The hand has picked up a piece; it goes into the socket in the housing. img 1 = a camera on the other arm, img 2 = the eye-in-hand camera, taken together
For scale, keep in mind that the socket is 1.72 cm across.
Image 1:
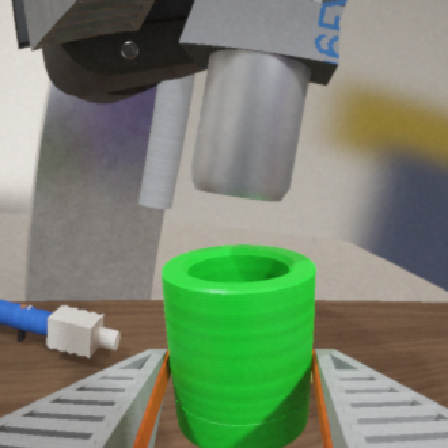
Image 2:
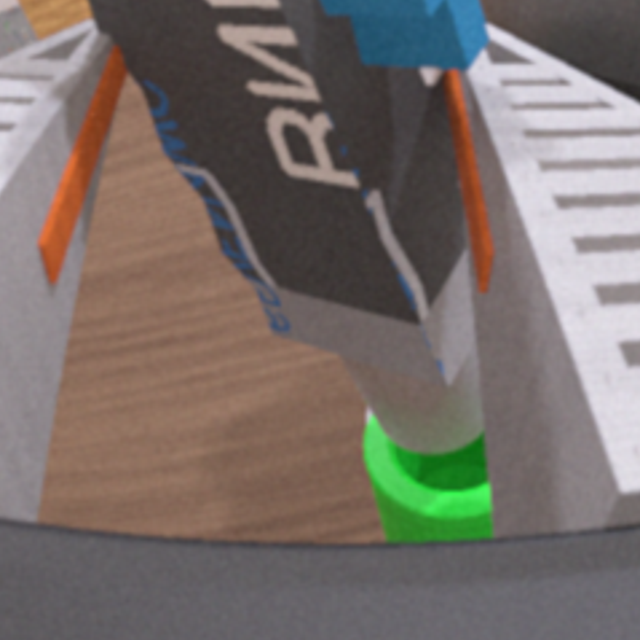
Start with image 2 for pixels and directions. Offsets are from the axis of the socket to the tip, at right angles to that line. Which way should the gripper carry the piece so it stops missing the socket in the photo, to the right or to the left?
It should carry it to the right.
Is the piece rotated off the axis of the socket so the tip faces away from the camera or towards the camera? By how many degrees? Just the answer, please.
0°
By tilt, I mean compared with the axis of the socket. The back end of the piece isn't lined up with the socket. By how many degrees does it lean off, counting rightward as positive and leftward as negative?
-11°
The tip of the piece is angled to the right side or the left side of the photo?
It is angled to the right side.
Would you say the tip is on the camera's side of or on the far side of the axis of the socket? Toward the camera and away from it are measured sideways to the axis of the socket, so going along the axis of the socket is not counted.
camera's side
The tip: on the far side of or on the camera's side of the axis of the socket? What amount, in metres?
camera's side, 0.002 m
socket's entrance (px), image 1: [238, 263]
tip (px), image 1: [238, 194]
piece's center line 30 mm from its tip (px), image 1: [268, 22]
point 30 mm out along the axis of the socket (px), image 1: [237, 80]
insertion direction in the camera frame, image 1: [-0.01, 0.90, 0.43]
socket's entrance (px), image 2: [454, 437]
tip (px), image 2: [442, 406]
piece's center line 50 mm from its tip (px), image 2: [306, 114]
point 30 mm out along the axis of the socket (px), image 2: [439, 301]
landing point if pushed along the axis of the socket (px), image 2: [447, 450]
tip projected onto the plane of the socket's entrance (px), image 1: [238, 259]
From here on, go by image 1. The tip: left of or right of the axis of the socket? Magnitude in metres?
0.000 m
